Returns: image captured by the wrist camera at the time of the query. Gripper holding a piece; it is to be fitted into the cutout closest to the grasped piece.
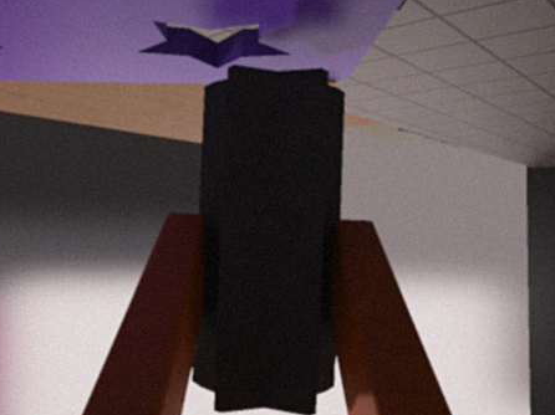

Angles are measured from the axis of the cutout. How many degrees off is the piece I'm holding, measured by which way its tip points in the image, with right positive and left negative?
2°
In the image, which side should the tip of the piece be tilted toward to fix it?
Left
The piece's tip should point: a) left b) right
a
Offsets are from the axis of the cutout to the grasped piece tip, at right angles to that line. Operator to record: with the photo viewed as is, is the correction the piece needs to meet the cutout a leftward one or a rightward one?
Leftward
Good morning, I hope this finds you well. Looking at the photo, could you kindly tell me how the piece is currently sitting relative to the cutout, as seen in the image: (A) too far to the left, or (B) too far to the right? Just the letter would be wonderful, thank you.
B
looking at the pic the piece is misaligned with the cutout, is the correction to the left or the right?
to the left
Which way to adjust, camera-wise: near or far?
Near.
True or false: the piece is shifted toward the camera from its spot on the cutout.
False
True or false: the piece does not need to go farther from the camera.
True
